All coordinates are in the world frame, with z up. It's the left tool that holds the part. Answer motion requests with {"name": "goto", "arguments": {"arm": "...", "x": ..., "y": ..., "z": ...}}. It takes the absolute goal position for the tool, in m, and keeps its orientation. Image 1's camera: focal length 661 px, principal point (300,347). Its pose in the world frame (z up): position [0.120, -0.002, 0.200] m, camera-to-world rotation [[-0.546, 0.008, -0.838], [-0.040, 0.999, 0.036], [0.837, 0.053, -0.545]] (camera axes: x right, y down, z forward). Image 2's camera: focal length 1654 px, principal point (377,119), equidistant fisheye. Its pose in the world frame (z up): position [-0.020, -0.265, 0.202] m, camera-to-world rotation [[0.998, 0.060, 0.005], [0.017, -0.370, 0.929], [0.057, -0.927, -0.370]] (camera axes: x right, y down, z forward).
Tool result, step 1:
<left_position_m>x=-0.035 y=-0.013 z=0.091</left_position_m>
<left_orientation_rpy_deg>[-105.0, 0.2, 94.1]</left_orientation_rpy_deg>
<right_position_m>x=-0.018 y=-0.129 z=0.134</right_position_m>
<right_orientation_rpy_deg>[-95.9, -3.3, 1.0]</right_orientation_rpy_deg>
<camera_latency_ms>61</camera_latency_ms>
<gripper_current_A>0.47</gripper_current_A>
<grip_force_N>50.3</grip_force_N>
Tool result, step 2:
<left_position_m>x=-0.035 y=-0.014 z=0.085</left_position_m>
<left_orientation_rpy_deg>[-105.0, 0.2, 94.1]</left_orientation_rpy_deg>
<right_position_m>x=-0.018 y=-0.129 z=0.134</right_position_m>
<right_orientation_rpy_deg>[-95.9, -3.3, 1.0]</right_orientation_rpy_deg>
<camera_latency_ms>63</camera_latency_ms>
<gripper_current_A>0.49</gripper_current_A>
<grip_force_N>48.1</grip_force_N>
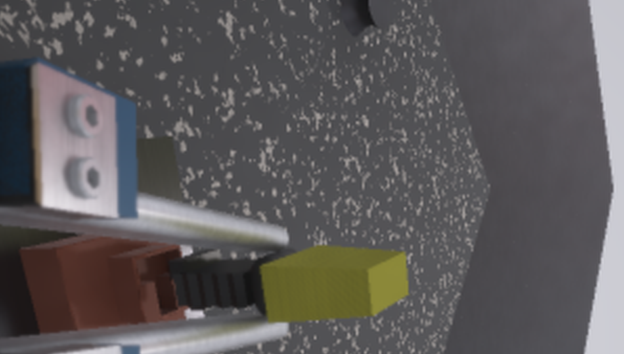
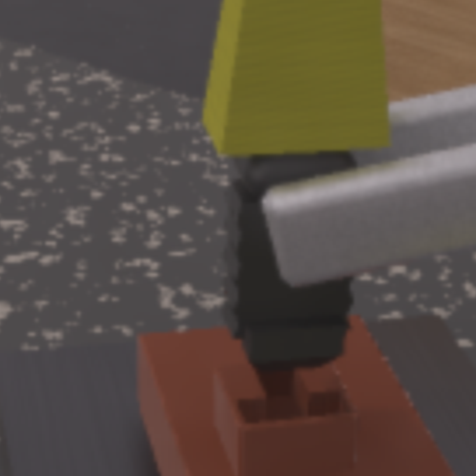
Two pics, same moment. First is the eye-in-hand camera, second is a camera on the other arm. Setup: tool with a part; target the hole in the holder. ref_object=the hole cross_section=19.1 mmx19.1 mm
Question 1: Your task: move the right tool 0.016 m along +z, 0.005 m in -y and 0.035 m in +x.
{"name": "goto", "arguments": {"arm": "right", "x": 0.017, "y": -0.134, "z": 0.150}}
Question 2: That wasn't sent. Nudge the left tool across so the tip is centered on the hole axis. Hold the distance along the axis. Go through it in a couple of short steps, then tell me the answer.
Now at x=-0.035 y=-0.014 z=0.085
Move by x=0.000 y=0.001 z=0.000
x: -0.035 + 0.000 = -0.035
y: -0.014 + 0.001 = -0.013
z: 0.085 + 0.000 = 0.085
Final answer: {"name": "goto", "arguments": {"arm": "left", "x": -0.035, "y": -0.013, "z": 0.085}}
